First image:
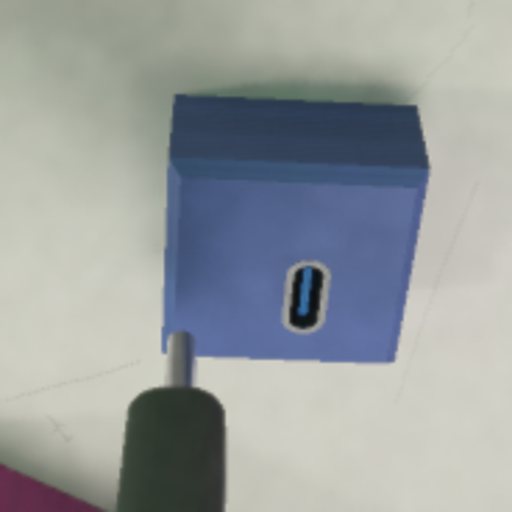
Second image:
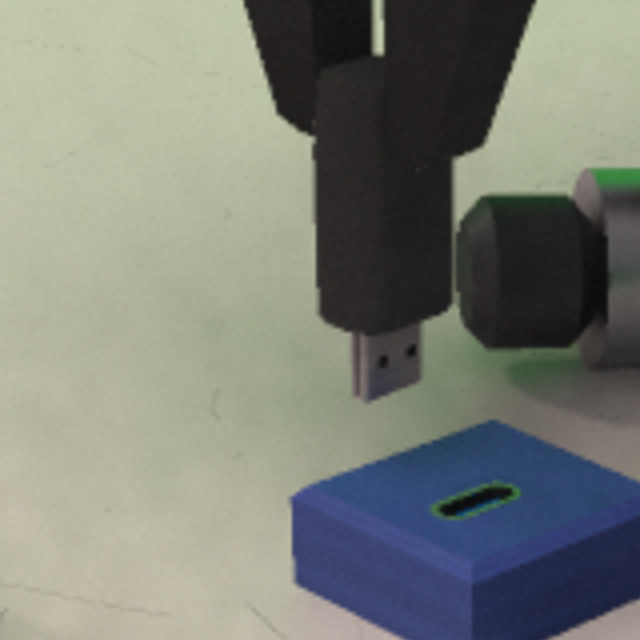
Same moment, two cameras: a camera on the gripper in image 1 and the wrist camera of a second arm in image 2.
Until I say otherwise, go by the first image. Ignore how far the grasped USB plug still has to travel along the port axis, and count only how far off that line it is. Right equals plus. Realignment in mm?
11.4 mm
